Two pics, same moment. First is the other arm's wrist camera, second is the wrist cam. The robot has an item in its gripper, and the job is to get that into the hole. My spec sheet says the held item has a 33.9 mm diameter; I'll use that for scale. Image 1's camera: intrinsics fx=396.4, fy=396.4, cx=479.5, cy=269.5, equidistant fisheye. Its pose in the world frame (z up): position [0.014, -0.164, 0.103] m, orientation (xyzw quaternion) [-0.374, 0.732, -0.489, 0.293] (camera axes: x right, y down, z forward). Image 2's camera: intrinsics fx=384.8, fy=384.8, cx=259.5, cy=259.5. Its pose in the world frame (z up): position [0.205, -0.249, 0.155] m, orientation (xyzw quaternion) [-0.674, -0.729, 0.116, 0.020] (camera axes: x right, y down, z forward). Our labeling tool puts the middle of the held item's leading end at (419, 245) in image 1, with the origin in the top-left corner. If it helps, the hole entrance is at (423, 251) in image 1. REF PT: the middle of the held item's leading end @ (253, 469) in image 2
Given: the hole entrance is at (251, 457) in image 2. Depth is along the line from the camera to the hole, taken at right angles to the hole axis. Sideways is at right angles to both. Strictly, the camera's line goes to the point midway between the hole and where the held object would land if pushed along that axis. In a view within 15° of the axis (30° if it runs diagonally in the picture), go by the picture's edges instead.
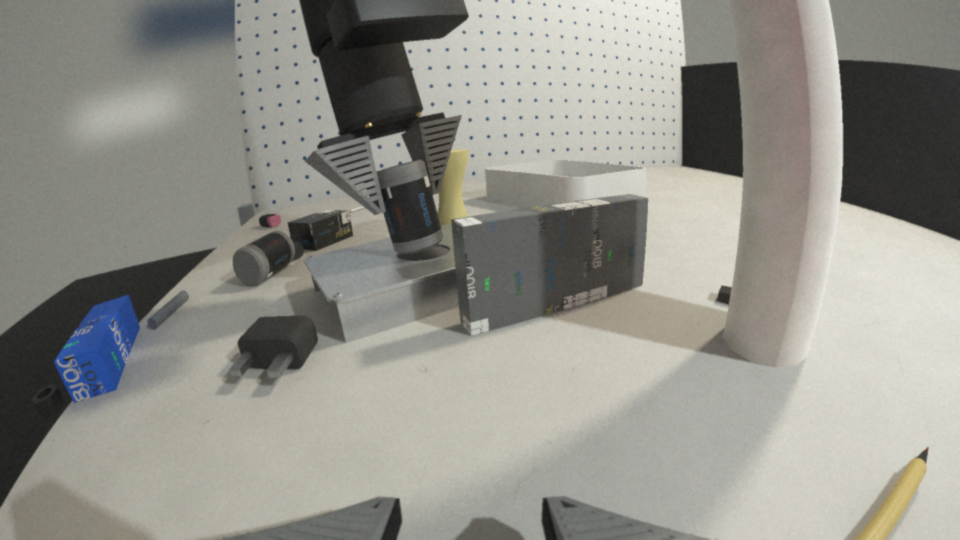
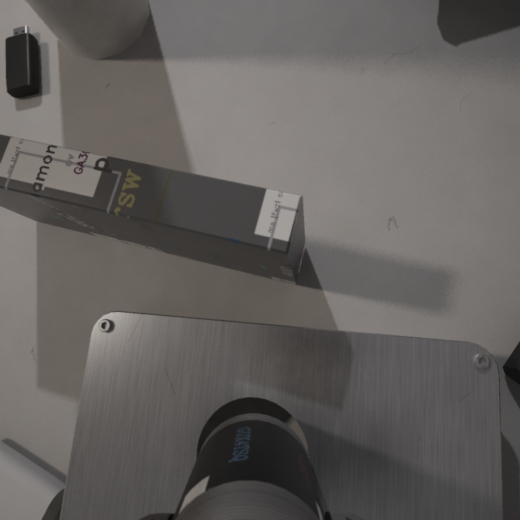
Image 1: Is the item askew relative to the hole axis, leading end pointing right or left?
right
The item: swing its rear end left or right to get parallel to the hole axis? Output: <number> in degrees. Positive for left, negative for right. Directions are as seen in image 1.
-9
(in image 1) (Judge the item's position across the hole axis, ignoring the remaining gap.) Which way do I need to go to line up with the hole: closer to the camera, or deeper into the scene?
Closer to the camera.
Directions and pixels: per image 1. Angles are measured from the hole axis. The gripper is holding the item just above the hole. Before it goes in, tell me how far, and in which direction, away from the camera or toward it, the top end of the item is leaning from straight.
2 degrees, away from the camera
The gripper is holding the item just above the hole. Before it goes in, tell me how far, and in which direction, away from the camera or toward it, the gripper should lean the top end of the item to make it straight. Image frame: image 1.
2 degrees, toward the camera
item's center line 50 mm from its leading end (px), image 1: (399, 172)
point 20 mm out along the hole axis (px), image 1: (420, 222)
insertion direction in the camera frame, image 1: [0.06, 0.93, 0.35]
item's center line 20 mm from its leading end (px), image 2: (251, 505)
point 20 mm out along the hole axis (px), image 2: (240, 480)
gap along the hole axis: 4.0 mm
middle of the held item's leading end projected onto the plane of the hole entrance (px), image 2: (255, 464)
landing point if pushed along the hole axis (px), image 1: (420, 251)
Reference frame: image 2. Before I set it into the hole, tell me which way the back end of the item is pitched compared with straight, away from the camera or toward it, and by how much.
Away from the camera by 3°
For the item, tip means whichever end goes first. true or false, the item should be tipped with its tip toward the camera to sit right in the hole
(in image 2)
false
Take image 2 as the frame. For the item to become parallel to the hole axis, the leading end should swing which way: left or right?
right
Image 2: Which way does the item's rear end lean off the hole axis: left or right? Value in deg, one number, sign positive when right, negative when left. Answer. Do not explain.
9
